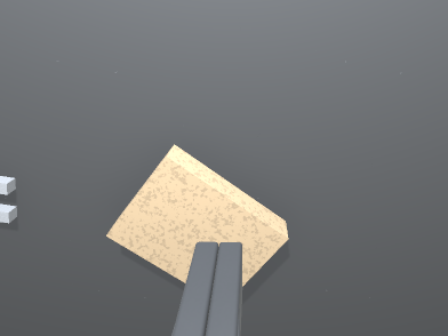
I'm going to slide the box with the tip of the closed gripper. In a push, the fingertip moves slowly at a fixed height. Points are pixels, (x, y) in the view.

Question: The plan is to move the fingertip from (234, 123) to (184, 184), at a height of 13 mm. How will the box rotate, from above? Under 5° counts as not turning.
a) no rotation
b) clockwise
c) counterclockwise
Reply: c
